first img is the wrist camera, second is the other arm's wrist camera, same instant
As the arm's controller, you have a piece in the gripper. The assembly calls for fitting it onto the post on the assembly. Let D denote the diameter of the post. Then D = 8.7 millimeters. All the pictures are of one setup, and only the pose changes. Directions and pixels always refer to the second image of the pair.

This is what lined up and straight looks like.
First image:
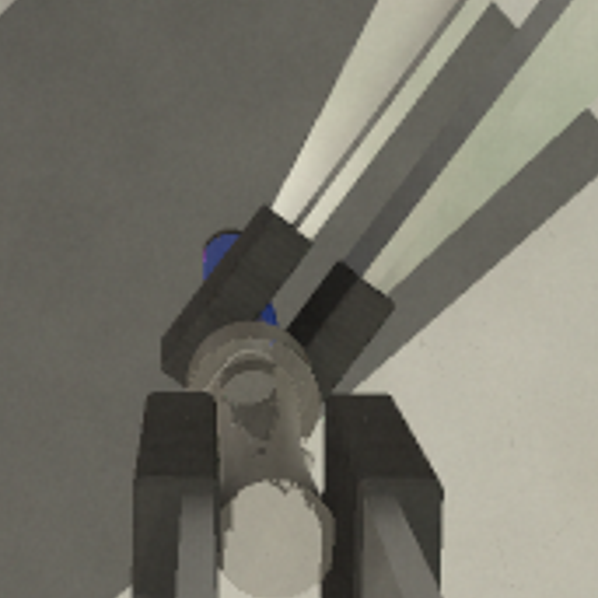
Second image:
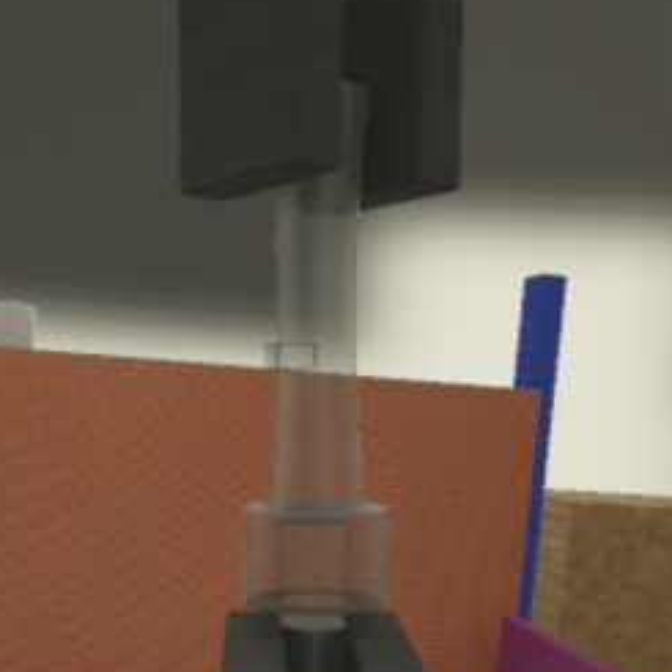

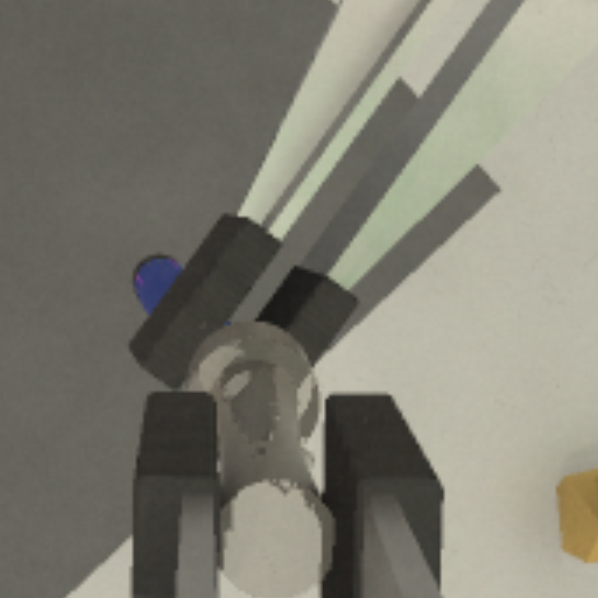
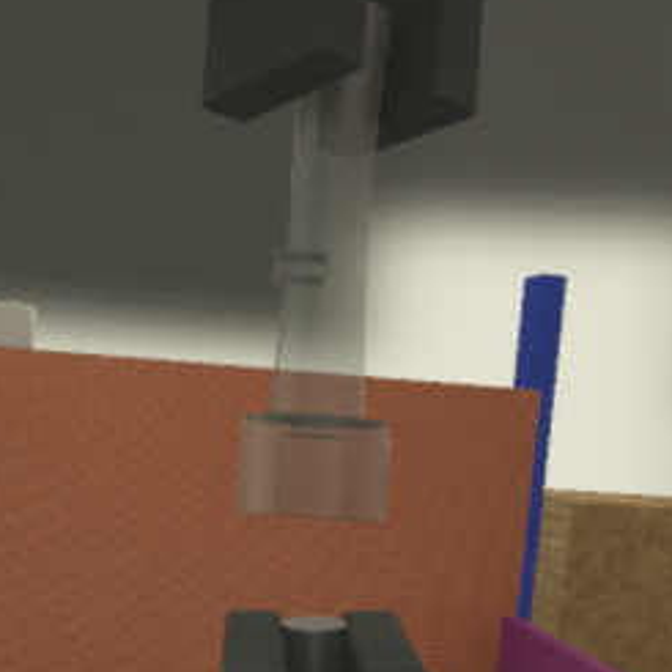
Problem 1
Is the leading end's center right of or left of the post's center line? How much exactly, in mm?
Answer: left, 1 mm

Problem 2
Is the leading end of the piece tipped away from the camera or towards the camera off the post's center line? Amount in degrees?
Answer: towards, 7 deg

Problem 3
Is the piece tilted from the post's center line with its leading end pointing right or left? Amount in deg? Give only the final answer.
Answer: left, 3 deg
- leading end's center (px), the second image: (310, 517)
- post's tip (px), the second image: (314, 623)
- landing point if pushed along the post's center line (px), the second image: (309, 626)

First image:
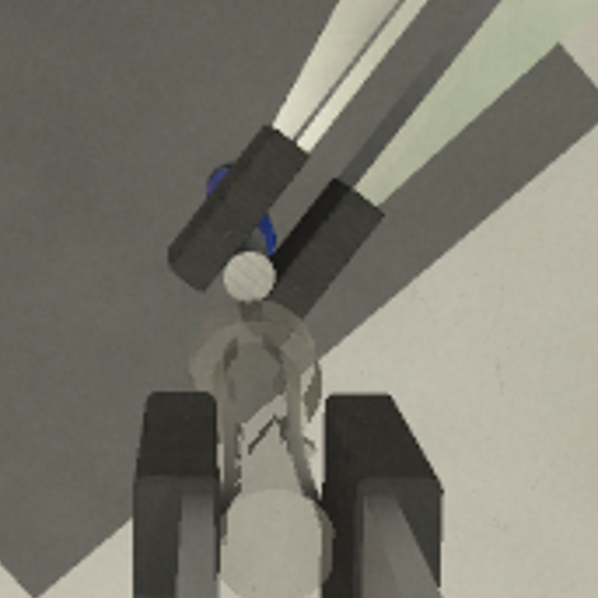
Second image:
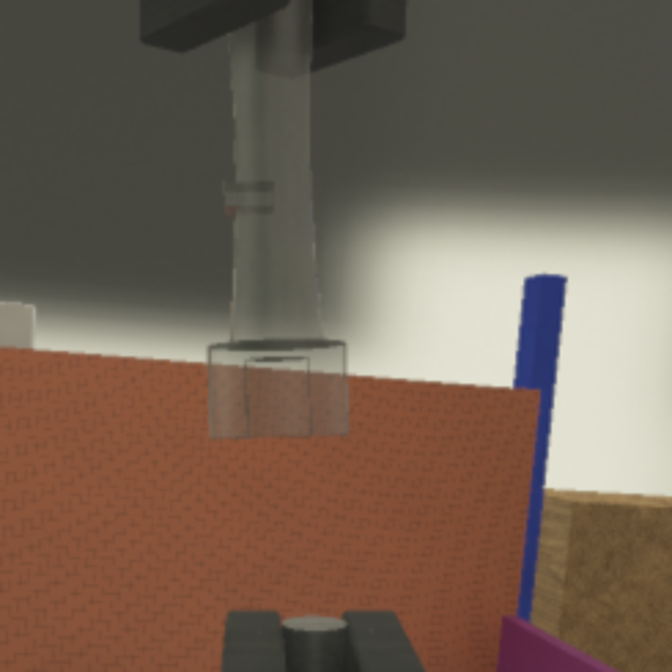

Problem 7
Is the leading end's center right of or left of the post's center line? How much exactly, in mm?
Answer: left, 5 mm

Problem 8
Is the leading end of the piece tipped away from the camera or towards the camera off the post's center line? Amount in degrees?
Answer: towards, 2 deg

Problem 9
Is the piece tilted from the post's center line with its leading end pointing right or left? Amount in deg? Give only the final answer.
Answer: right, 1 deg
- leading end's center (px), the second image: (279, 437)
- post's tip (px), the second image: (314, 623)
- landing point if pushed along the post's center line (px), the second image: (278, 612)

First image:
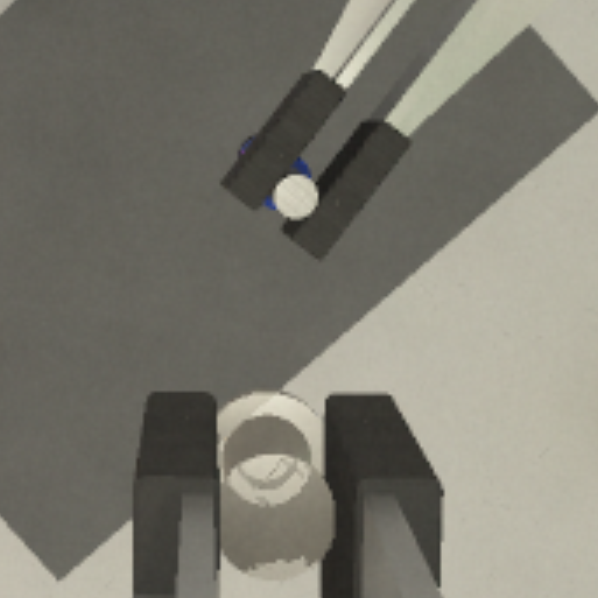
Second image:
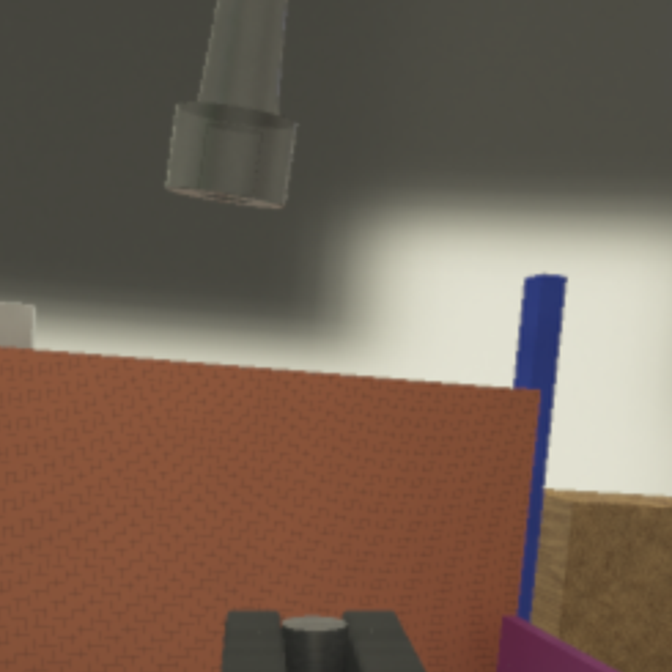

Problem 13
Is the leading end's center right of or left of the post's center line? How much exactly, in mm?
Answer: left, 13 mm

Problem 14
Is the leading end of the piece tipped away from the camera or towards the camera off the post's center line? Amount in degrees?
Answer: away, 7 deg

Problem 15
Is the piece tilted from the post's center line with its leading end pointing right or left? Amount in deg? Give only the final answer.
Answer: left, 9 deg
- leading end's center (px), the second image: (225, 198)
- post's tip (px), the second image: (314, 623)
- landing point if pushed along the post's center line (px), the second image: (226, 579)

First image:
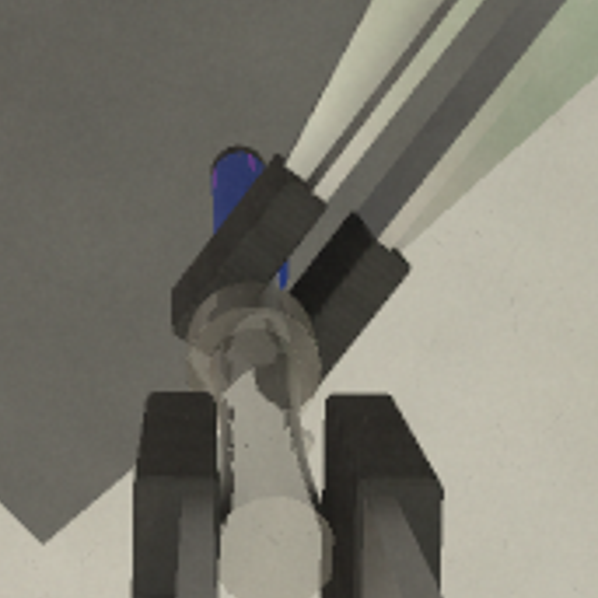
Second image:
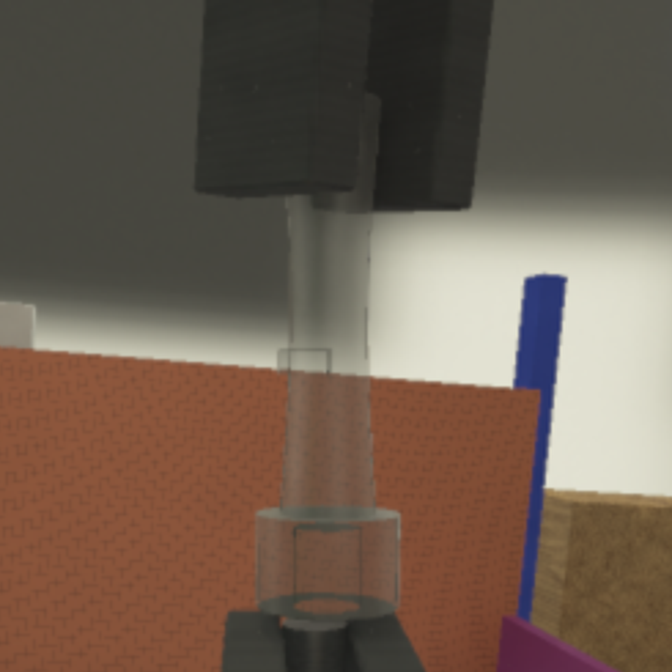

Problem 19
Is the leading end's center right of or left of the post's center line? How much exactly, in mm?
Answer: right, 2 mm

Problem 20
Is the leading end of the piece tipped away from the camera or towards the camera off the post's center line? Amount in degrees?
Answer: 0 deg

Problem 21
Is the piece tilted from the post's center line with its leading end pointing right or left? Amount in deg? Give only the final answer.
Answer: 0 deg
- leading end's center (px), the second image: (326, 606)
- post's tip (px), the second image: (314, 623)
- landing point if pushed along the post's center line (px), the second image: (326, 622)
